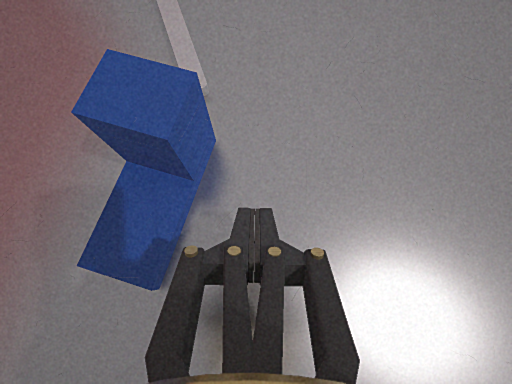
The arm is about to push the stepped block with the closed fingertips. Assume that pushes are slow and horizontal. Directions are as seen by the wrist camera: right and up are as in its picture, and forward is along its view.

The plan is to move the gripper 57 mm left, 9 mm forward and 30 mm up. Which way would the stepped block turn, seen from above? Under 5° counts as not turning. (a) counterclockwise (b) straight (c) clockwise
b

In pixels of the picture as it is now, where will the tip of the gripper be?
(141, 155)

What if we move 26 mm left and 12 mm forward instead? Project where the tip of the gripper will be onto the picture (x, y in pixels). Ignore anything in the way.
(204, 215)

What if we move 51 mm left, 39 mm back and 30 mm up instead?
(98, 137)

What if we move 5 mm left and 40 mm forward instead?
(247, 211)

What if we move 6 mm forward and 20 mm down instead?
(254, 258)

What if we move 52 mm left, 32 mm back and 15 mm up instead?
(105, 182)

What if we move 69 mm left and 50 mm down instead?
(108, 324)

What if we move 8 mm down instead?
(254, 233)
